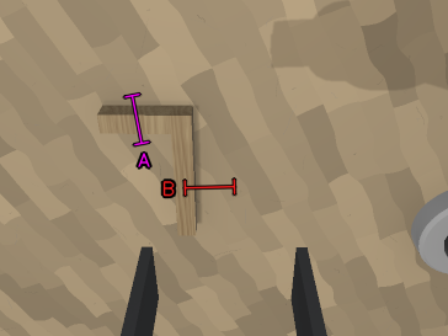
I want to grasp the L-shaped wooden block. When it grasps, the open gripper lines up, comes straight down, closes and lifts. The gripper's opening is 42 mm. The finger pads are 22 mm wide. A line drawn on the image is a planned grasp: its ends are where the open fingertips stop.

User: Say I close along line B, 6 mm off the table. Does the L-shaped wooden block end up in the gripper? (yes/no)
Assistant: no
